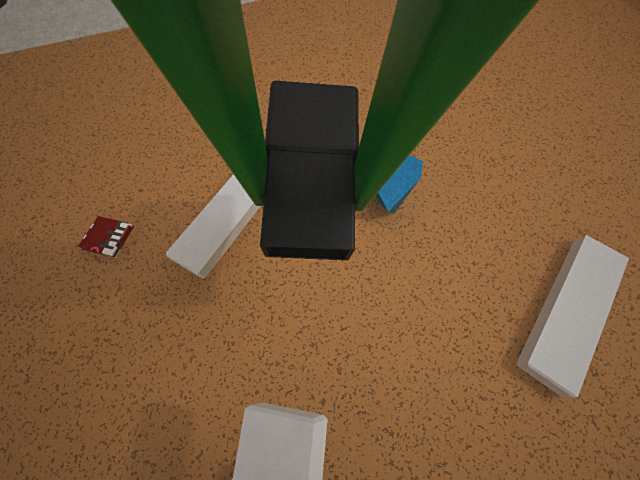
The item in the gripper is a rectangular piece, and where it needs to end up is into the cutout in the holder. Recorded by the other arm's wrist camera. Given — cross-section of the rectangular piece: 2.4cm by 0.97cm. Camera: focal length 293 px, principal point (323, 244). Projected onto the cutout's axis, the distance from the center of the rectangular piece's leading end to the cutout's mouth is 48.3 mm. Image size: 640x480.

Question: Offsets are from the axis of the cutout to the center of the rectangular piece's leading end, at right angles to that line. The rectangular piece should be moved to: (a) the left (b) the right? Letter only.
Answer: b
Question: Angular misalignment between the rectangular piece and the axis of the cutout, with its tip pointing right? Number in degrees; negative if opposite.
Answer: 5
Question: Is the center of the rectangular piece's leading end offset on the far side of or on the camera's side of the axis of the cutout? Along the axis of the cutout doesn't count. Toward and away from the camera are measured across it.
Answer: far side
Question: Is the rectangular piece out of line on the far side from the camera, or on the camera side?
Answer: On the far side from the camera, 8 mm.
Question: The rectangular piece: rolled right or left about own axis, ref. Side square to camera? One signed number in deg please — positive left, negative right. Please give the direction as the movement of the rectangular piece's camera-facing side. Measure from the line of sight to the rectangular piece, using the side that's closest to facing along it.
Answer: 29
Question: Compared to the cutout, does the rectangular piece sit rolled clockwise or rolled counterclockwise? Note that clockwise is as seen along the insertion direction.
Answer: counterclockwise
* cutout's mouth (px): (307, 253)
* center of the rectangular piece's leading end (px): (286, 409)
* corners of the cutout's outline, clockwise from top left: (264, 246), (349, 249), (344, 259), (269, 256)
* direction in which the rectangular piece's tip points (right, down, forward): [0.10, -0.93, 0.34]
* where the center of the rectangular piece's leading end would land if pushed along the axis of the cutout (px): (294, 258)
